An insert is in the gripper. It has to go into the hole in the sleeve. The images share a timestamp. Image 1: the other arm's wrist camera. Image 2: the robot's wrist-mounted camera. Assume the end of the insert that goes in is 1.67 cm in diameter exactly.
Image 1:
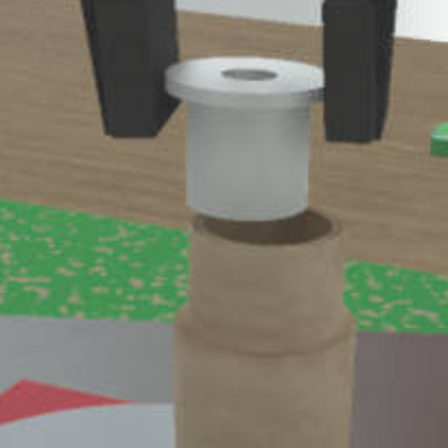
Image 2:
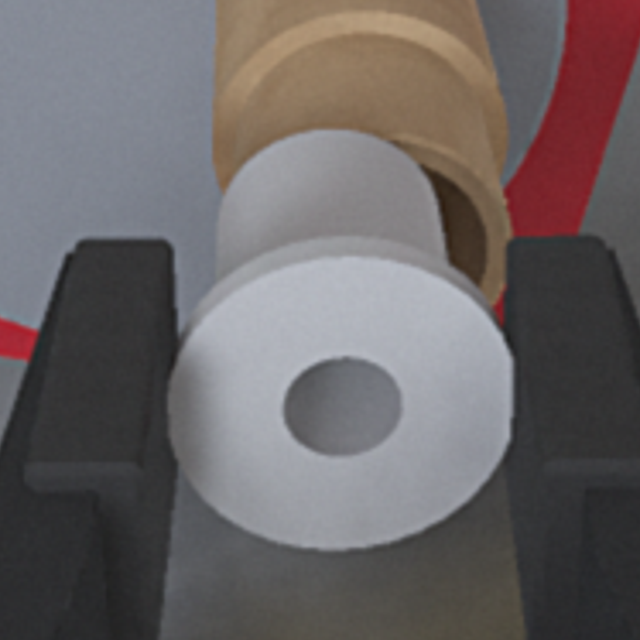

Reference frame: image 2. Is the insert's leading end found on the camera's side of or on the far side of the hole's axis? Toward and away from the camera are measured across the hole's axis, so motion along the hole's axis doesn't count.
camera's side
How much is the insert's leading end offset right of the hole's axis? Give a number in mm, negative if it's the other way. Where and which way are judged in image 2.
-3.2
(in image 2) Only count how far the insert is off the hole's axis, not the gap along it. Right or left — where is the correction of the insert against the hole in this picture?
Right
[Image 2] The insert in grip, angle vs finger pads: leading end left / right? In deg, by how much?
3 degrees left
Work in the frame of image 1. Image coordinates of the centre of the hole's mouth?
(267, 223)
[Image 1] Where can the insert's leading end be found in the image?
(247, 201)
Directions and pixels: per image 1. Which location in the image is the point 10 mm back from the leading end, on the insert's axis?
(248, 132)
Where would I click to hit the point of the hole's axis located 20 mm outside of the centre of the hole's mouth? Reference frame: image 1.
(271, 79)
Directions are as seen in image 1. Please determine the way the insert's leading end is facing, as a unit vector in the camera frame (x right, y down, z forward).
[-0.06, 0.93, 0.37]
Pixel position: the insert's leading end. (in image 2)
(328, 226)
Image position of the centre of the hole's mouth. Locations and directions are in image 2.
(374, 256)
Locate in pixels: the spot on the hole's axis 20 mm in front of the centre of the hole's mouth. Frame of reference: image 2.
(399, 464)
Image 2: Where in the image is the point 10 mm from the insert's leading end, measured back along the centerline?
(335, 319)
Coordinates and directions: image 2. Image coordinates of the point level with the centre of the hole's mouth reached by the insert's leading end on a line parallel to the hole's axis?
(327, 213)
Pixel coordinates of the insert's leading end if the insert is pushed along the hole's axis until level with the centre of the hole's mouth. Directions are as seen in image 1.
(247, 212)
